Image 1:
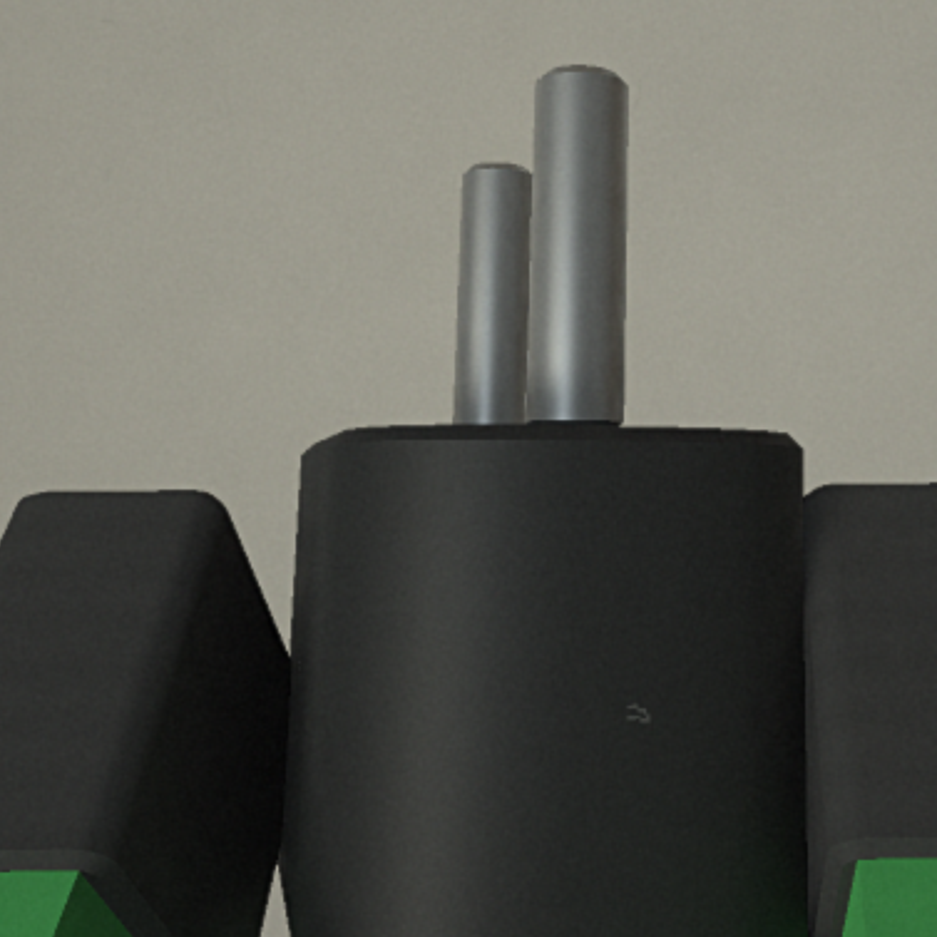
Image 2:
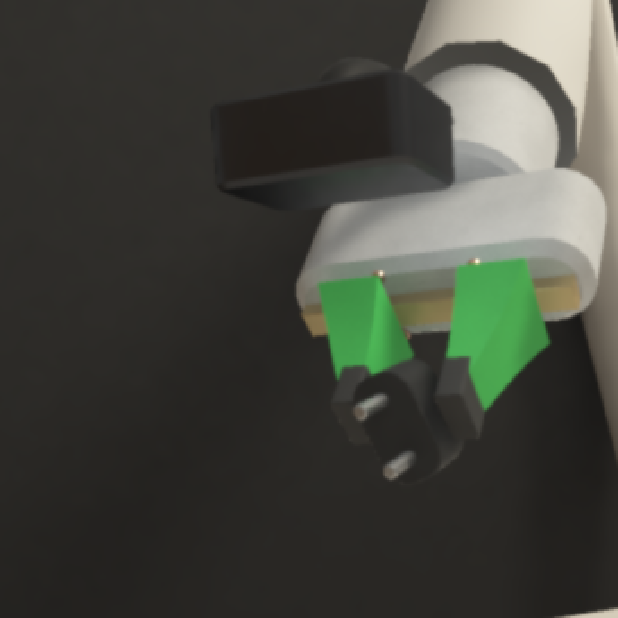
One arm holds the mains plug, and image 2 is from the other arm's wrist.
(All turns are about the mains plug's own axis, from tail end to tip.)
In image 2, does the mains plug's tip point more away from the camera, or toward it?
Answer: toward

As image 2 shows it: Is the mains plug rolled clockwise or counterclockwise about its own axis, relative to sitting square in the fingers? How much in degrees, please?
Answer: counterclockwise, 20°

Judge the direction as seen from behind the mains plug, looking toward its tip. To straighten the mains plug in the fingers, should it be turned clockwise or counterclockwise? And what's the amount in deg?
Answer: counterclockwise, 20°
